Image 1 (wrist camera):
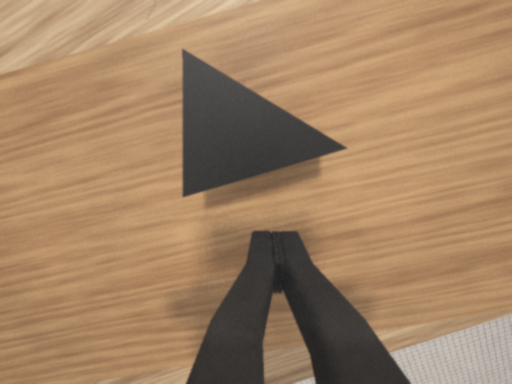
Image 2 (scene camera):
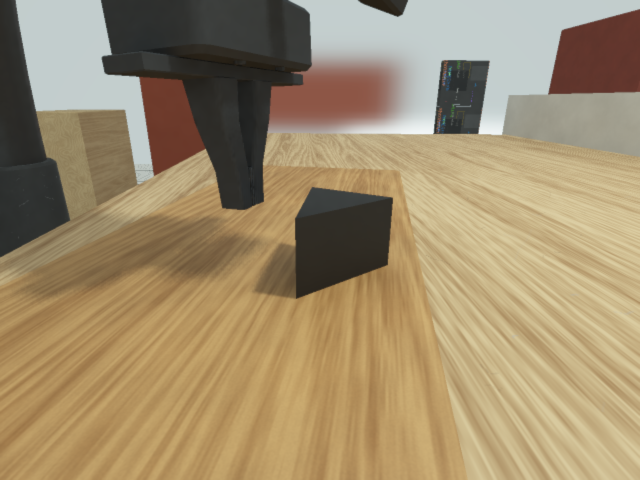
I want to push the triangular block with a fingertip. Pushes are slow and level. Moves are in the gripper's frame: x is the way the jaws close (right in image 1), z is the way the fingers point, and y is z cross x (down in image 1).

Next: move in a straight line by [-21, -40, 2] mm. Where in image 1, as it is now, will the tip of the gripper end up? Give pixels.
[222, 153]

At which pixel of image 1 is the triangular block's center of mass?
[241, 130]

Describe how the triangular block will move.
It slides, and turns clockwise by about 20° (seen from above).
